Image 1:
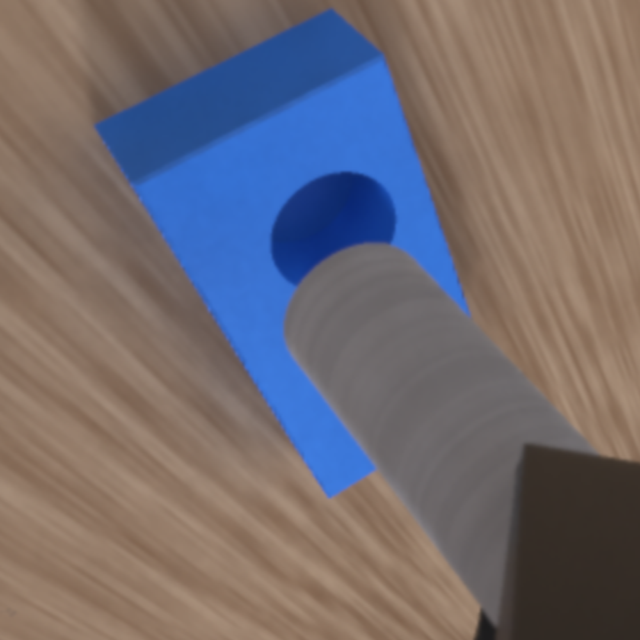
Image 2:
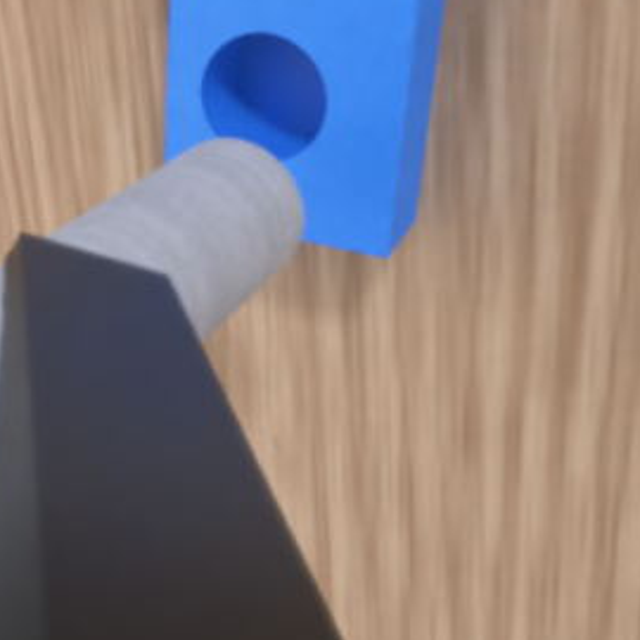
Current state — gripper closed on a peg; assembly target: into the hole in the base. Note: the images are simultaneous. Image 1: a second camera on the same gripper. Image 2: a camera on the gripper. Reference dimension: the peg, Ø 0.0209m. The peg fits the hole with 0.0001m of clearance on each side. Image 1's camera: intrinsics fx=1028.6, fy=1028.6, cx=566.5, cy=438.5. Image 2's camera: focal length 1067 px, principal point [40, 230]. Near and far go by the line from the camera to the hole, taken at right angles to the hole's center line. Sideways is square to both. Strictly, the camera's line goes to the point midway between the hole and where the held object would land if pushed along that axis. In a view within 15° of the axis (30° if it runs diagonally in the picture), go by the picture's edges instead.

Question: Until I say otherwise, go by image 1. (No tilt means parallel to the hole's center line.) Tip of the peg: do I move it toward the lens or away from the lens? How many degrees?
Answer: Away from the lens, 2°
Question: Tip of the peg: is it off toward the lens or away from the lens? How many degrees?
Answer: Toward the lens, 2°
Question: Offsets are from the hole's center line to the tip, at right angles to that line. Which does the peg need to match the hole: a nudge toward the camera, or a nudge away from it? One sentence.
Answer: It needs a nudge away from the camera.
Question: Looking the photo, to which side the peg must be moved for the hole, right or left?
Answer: Right
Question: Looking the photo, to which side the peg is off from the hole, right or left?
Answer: Left
